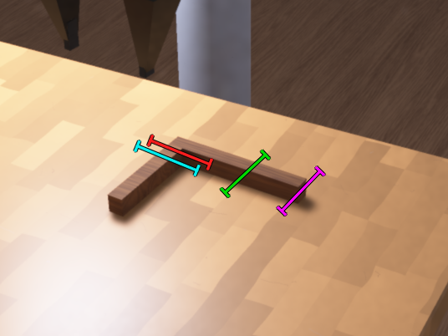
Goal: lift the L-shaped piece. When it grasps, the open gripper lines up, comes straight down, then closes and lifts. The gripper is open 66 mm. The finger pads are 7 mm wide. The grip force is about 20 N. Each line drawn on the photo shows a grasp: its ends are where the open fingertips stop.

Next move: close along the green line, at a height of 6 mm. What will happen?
It's held firmly, and lifts cleanly.
